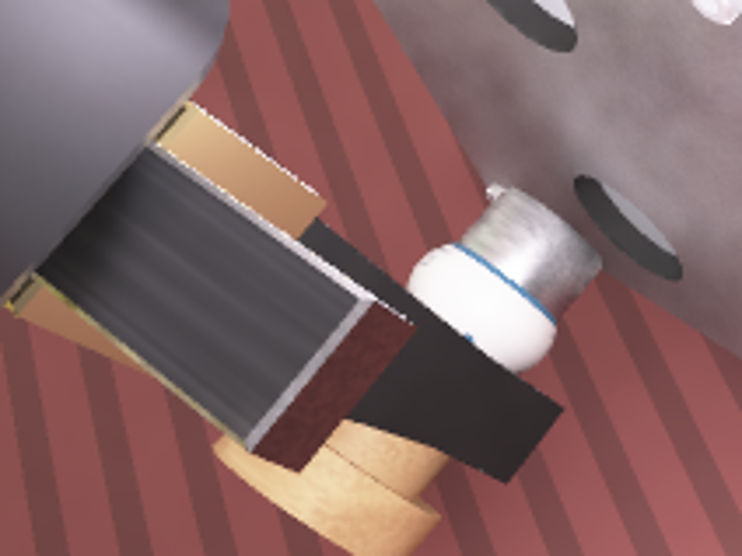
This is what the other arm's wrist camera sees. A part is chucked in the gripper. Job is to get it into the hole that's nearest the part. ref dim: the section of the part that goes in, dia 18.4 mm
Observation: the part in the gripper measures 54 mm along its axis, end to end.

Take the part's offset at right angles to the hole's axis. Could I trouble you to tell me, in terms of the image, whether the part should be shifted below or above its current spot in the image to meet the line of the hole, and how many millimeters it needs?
Below, 7.6 mm
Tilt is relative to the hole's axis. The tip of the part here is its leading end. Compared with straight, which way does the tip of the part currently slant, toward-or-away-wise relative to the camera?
Toward the camera
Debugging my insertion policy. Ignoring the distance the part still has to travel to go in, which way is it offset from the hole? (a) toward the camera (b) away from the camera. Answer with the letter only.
b
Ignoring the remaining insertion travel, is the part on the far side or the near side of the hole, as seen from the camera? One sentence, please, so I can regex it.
It is on the far side.
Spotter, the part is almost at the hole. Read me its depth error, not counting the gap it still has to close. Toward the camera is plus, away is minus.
-7.8 mm
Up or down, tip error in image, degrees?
Up 5.0°
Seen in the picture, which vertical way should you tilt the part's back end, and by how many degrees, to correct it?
Up, 5.0°
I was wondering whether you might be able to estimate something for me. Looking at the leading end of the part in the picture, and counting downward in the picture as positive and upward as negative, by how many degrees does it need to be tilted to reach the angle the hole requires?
+5.0°
